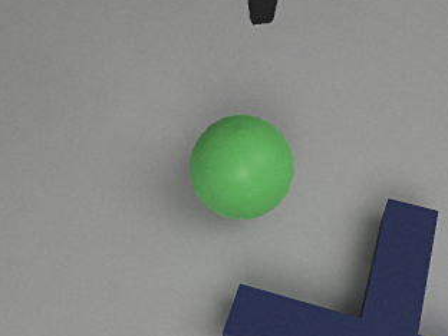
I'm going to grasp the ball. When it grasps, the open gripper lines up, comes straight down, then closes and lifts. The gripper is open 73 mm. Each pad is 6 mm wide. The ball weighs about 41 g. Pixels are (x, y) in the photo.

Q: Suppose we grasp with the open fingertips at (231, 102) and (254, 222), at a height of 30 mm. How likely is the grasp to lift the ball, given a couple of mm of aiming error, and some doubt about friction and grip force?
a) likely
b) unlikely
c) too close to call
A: a
